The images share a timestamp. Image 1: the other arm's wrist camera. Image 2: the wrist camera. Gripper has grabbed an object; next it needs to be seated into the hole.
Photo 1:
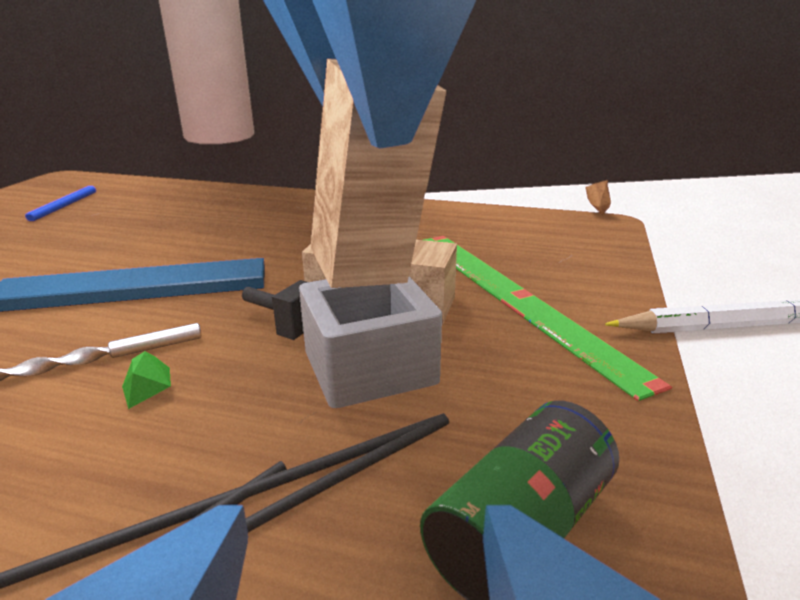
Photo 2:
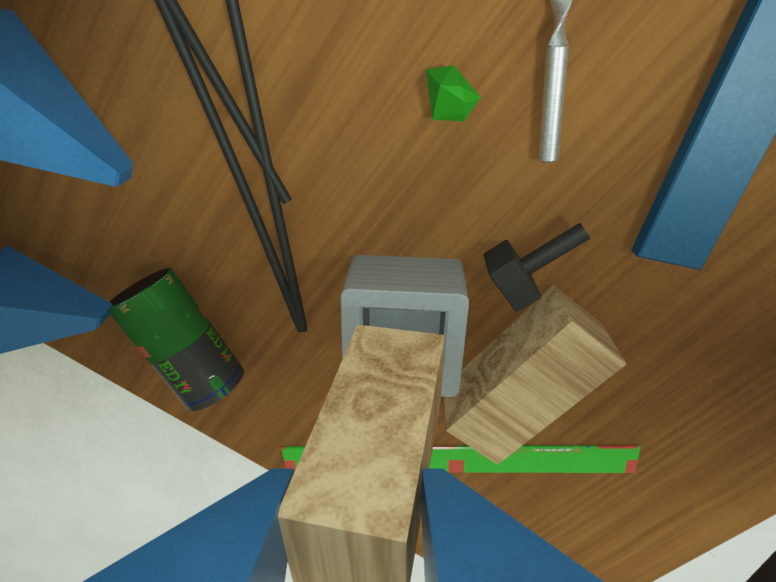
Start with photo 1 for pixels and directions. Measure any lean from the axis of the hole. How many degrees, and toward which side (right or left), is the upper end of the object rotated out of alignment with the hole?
9° to the right

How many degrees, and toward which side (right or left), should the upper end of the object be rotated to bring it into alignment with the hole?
9° to the left

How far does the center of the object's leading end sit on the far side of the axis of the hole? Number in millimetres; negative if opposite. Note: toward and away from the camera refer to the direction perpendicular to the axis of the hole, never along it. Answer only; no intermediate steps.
-1.1

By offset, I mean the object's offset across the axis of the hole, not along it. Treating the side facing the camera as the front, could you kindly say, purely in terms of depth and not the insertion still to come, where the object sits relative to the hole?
In front of it

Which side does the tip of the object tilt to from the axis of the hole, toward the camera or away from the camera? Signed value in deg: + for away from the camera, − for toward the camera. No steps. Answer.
6
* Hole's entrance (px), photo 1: (367, 298)
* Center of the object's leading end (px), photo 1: (357, 264)
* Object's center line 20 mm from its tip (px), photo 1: (365, 211)
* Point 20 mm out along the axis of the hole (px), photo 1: (365, 245)
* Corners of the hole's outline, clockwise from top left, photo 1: (320, 288), (390, 276), (417, 308), (340, 323)
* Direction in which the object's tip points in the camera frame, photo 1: [-0.16, 0.83, 0.54]
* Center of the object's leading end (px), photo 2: (400, 362)
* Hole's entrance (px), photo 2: (402, 346)
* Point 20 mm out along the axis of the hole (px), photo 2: (400, 383)
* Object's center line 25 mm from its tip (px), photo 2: (382, 425)
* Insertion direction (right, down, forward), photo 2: [0.06, -0.46, 0.89]
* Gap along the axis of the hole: 13.5 mm
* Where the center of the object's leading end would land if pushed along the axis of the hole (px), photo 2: (402, 338)
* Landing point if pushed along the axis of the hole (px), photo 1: (359, 299)
